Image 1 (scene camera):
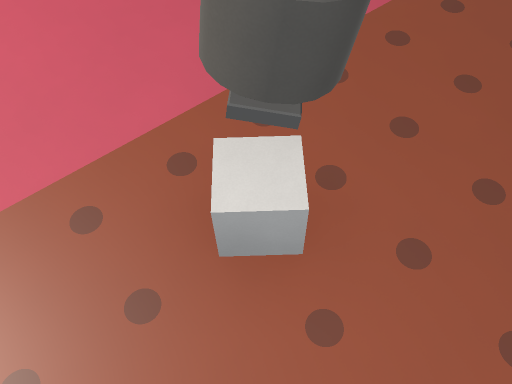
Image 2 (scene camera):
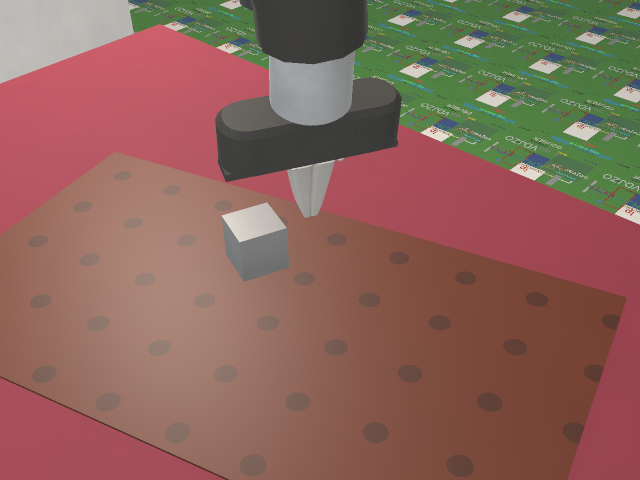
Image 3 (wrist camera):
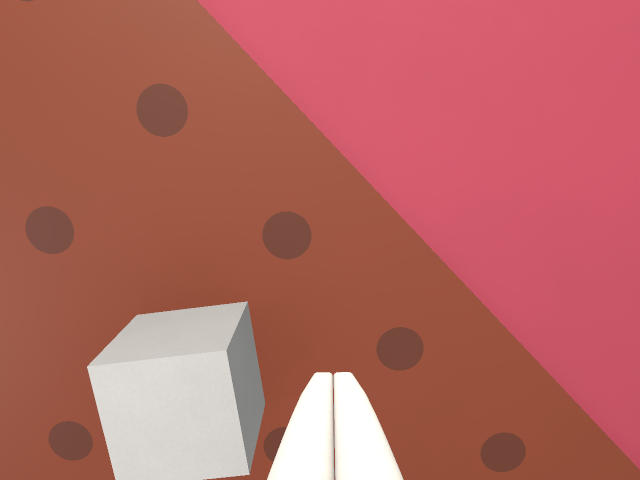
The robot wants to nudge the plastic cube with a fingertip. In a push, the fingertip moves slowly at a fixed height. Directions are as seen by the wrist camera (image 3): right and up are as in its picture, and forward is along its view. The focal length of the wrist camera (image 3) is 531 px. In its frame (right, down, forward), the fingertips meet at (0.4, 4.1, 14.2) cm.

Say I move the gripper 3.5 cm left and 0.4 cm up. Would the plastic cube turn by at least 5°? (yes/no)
yes

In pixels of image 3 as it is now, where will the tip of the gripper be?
(203, 380)

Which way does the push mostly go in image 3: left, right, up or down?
left

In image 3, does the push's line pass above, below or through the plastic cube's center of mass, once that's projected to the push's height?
Above it

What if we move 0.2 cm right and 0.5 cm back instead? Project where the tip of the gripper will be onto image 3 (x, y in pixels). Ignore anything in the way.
(339, 400)

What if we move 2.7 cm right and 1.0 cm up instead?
(433, 357)

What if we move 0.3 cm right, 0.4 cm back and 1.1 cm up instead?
(346, 358)
